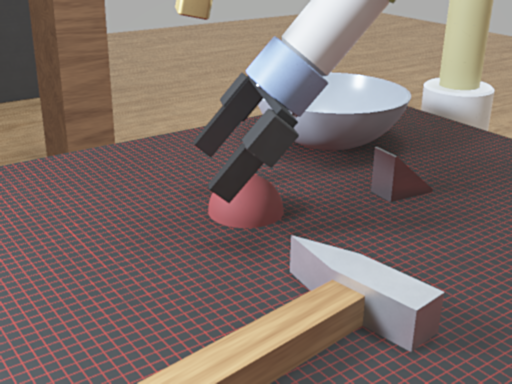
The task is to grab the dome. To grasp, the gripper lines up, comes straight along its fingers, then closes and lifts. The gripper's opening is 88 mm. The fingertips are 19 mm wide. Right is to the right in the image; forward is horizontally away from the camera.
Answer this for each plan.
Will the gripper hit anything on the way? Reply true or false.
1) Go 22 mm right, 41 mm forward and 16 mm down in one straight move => true
